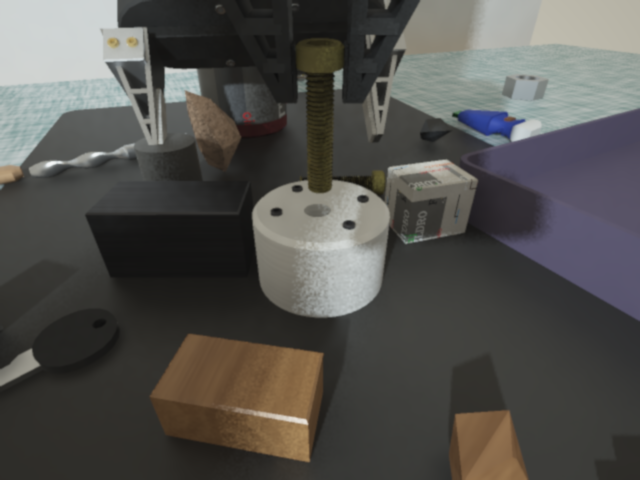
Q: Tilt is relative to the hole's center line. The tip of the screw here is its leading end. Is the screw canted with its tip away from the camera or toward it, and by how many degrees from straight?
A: Tip away from the camera, 5°
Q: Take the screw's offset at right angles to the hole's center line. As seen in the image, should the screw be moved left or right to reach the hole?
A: Left
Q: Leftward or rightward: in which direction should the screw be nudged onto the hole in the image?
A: Leftward
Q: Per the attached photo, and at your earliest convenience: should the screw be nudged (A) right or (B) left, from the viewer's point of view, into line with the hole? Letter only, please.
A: B
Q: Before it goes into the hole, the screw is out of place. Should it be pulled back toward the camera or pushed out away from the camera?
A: Pulled back
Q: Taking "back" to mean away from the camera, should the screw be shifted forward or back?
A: forward
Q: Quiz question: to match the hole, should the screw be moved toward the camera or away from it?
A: Toward it
